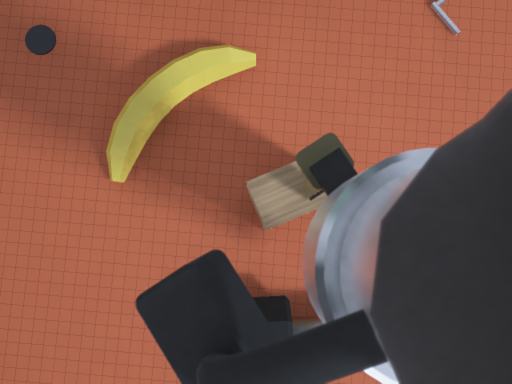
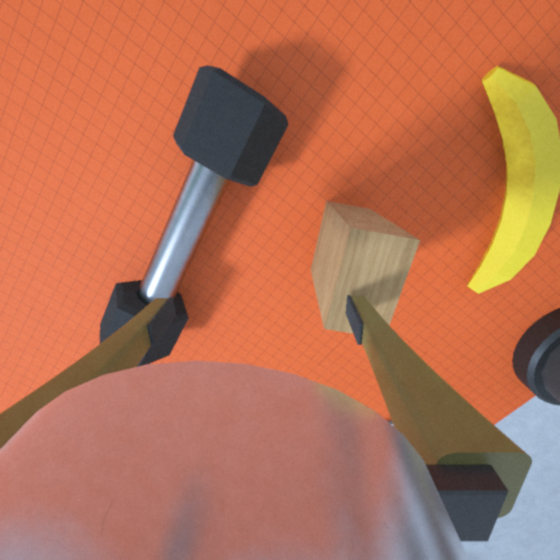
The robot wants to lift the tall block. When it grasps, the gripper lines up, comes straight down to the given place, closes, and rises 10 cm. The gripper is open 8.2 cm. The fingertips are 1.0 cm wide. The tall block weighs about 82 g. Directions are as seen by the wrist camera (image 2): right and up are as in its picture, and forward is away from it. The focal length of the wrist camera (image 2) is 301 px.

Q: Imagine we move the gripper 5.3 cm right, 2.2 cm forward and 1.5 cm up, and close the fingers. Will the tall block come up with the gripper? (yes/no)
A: yes

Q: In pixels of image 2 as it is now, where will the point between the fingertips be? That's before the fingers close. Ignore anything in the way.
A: (357, 274)

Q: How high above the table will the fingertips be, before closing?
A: 5.9 cm

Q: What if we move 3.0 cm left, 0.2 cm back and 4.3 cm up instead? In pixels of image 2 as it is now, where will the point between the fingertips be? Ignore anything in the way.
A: (196, 213)

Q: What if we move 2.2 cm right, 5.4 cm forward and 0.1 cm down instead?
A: (298, 299)

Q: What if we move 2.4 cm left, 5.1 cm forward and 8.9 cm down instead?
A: (228, 436)

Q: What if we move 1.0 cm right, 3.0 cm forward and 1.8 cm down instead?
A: (279, 332)

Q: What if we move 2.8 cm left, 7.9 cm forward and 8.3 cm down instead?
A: (228, 408)

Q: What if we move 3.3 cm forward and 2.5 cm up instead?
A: (263, 257)

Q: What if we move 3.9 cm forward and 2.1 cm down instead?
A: (264, 334)

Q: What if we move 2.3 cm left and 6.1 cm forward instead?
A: (231, 297)
